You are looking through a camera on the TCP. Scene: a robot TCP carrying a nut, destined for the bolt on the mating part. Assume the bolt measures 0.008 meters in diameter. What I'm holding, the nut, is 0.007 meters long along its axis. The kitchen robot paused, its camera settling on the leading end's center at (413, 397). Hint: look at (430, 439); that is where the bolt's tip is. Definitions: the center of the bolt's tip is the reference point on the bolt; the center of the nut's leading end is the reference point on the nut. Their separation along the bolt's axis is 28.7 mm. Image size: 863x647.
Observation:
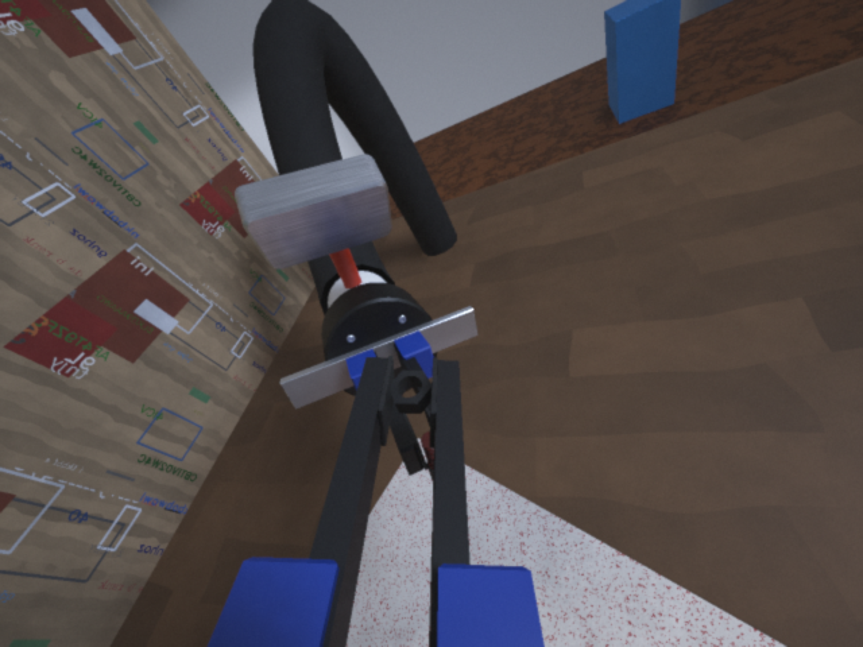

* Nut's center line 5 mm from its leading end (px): (410, 389)
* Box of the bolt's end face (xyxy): [420, 430, 439, 448]
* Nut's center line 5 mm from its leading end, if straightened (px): (411, 387)
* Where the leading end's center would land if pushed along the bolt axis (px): (427, 441)
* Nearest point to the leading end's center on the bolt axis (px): (417, 394)

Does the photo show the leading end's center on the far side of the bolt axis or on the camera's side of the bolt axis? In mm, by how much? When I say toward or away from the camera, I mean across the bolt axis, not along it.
0.5 mm to the camera's side

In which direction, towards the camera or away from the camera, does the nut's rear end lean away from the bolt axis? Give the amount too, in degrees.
6° towards
